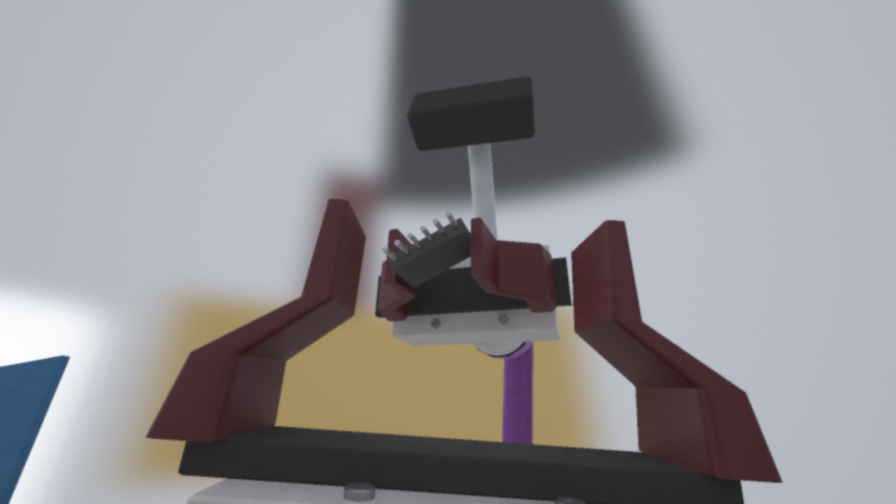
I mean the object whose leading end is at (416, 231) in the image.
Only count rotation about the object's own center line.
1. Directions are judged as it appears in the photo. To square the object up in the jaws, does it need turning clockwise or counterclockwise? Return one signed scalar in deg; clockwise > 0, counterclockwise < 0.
24.7

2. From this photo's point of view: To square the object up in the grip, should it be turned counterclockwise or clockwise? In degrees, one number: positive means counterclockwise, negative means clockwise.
-24.7

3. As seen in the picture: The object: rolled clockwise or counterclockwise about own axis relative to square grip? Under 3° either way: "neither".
Counterclockwise

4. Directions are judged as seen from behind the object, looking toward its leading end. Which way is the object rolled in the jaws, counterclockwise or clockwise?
Clockwise

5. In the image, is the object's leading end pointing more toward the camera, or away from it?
Toward
